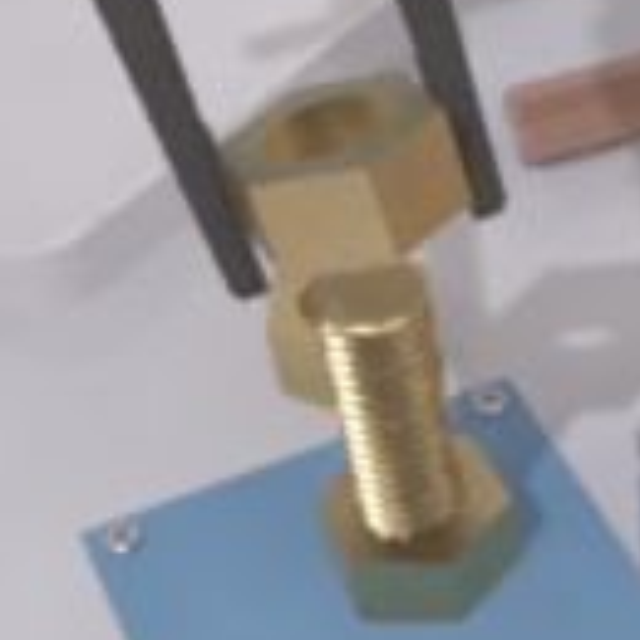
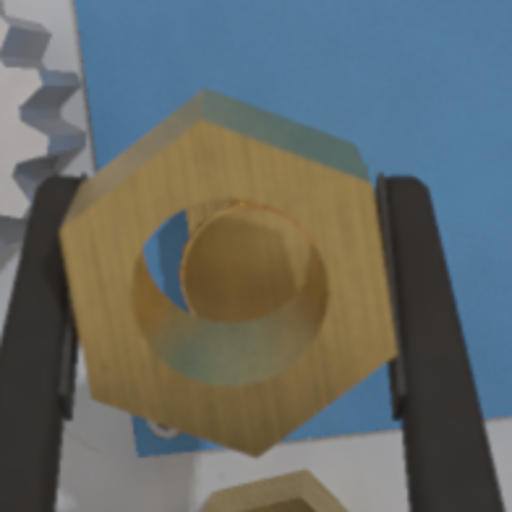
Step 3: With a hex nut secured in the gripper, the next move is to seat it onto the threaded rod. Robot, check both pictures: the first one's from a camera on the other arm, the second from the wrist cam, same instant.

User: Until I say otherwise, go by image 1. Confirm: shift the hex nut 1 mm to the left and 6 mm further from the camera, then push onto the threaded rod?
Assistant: No. Swing the hex nut's tail end 8° to the right and 11° nearer to the camera, pivoting on its leading end. Then make that move, and slide it straight on.
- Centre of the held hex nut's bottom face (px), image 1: (361, 220)
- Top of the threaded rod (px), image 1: (369, 292)
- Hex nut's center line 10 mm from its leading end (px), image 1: (336, 152)
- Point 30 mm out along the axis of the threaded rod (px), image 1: (333, 110)
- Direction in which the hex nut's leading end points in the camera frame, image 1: [0.20, 0.78, 0.59]
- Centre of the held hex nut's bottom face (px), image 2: (230, 240)
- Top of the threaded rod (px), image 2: (251, 276)
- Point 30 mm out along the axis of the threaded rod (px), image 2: (213, 329)
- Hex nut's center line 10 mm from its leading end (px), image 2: (229, 278)
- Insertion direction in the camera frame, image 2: [0.12, 0.05, 0.99]
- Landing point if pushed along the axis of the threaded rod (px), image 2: (249, 222)
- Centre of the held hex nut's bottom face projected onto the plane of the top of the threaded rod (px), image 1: (381, 318)
